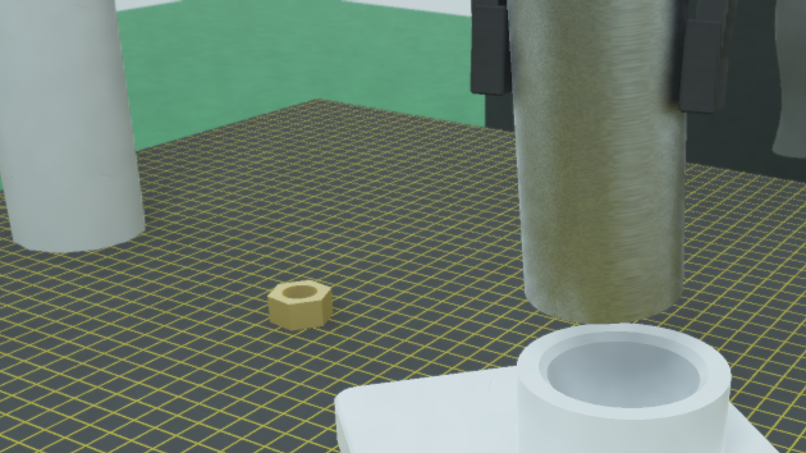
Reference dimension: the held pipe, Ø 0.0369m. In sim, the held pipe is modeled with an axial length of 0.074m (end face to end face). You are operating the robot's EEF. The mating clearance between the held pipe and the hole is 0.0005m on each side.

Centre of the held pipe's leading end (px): [603, 285]
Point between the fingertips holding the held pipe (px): [597, 100]
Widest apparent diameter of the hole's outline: 154 px
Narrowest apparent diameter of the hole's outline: 69 px
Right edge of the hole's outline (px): [700, 370]
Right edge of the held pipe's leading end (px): [683, 285]
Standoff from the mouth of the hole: 24.0 mm
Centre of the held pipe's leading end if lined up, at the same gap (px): [628, 276]
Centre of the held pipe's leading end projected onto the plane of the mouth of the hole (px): [600, 377]
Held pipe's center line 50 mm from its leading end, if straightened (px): [612, 69]

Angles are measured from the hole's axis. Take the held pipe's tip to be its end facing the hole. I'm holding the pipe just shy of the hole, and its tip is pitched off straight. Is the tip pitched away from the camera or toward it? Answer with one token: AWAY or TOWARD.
AWAY

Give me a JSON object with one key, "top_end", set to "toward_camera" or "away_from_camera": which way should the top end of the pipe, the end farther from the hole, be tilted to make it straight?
{"top_end": "away_from_camera"}

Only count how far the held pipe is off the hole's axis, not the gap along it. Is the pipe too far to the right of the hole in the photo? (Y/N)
N

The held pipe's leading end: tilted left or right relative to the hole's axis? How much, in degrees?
Right, 3°

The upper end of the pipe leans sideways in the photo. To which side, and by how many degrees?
Left, 3°

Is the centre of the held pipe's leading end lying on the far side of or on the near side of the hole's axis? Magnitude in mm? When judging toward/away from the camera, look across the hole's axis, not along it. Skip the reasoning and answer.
Near side, 6.4 mm

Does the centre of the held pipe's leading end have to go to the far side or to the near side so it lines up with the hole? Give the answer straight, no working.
Far side
